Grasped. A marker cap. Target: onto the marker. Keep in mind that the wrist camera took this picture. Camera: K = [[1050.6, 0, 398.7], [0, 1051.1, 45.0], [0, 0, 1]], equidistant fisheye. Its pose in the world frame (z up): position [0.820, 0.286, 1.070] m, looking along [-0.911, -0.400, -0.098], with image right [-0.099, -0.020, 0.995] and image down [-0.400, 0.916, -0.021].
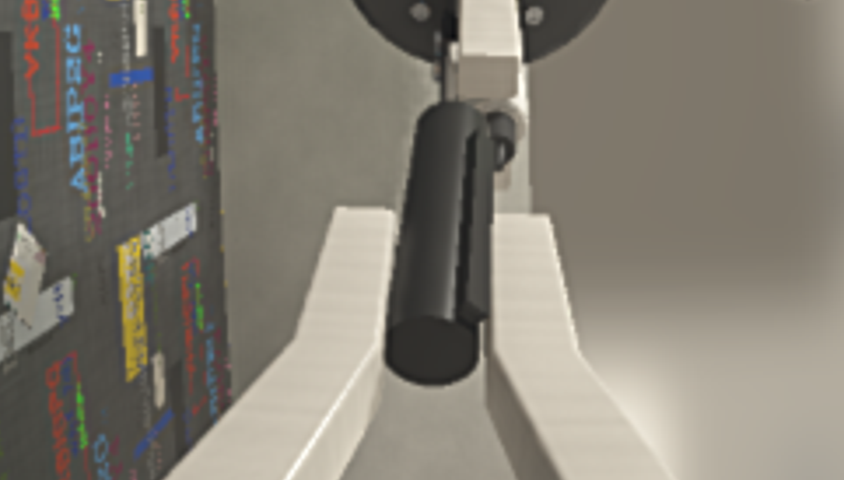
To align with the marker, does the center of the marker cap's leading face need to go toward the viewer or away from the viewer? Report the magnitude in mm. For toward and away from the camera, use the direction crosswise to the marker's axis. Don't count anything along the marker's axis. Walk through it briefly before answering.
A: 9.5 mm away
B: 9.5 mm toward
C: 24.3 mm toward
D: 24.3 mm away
Leading end at (452, 131), marker at (497, 167)
Gap along the axis ≈ 3.9 mm
Pushed straight on, it lands at (452, 118)
Its miss has a component of 49.2 px toward the viewer
Scale that way ≈ 5.19 px/mm
Offset = 49.2 / 5.19 = 9.5 mm
Final answer: A
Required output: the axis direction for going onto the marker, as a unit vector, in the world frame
[-0.63, -0.78, -0.02]
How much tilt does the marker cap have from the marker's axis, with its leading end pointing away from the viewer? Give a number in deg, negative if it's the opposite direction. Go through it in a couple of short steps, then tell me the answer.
Leading end at (452, 131)
30 mm back along its center line: (440, 250)
If it were straight, that would be at (449, 250)
The difference has a component of 0.1 px toward the viewer
At about 5.87 px/mm, that's 0.1 / 5.87 = 0.0 mm
Its back end leans asin(0.0 / 30) = 0° that way
Final answer: 0
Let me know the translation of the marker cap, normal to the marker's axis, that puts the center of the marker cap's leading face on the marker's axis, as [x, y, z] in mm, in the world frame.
[-7.5, 6.0, 7.1]
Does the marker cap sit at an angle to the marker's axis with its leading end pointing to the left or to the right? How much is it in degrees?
2 degrees right
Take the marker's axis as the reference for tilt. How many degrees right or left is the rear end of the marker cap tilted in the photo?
2° left.
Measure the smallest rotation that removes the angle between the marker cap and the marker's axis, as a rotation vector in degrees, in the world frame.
[2, -1, 0]
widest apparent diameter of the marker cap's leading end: 75 px
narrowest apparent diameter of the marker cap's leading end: 63 px
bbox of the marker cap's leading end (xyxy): [415, 99, 489, 162]
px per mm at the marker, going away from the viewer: 5.0
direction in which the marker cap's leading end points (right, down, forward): [0.09, -0.46, 0.88]
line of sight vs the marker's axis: 34 degrees
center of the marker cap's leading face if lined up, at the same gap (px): (498, 180)
